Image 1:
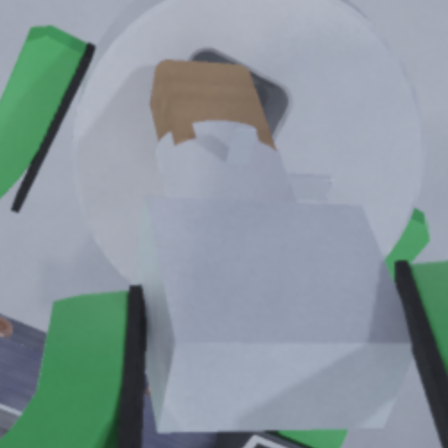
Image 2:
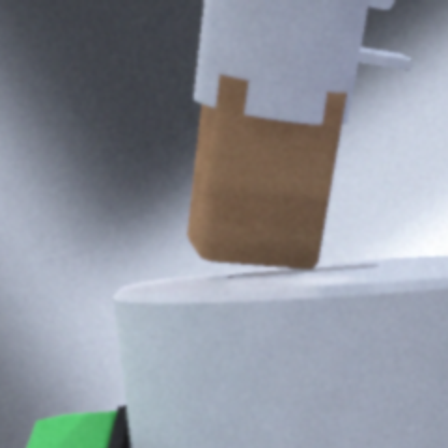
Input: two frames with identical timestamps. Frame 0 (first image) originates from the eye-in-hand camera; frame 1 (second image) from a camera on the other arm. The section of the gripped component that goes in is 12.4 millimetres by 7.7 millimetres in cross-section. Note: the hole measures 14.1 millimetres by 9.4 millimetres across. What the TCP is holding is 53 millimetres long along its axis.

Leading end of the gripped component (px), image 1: (199, 87)
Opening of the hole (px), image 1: (231, 102)
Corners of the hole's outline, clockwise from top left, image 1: (199, 45), (295, 95), (261, 157), (167, 110)
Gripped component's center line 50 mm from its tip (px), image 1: (279, 363)
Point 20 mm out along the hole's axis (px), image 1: (244, 146)
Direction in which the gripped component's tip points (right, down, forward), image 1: [-0.20, -0.74, 0.65]
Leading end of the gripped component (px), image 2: (252, 254)
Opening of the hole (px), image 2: (303, 270)
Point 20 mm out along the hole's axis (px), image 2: (285, 60)
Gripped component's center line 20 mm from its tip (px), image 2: (281, 46)
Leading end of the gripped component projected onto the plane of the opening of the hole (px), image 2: (253, 274)
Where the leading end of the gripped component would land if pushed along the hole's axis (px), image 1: (198, 83)
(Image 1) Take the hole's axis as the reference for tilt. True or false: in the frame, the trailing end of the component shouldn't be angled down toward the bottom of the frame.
True
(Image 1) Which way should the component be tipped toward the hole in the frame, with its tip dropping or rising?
dropping
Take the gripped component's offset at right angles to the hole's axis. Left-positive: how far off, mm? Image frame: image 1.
4.3 mm
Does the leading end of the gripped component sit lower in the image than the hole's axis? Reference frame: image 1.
No
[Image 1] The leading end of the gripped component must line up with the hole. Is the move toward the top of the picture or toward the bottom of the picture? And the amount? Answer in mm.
Down, 2.7 mm
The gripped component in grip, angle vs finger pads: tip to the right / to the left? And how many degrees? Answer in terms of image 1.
Left, 7°
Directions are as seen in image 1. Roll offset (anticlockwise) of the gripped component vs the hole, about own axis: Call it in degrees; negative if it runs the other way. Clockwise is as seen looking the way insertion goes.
19
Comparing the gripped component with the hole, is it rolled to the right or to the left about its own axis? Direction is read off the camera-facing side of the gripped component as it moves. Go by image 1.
Left
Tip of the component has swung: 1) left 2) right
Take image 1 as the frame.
1
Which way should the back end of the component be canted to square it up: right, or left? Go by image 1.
It should be canted left.
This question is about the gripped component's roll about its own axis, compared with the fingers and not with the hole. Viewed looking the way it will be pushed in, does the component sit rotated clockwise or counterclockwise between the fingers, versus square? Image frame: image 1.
clockwise
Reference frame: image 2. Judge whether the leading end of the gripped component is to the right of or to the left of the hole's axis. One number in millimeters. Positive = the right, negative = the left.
-5.0
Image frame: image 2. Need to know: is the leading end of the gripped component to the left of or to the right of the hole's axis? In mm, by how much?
Left, 5.0 mm
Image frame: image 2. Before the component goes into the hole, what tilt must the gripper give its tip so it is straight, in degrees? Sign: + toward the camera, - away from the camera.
+15°
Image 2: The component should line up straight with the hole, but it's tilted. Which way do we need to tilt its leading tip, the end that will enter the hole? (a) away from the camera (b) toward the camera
b
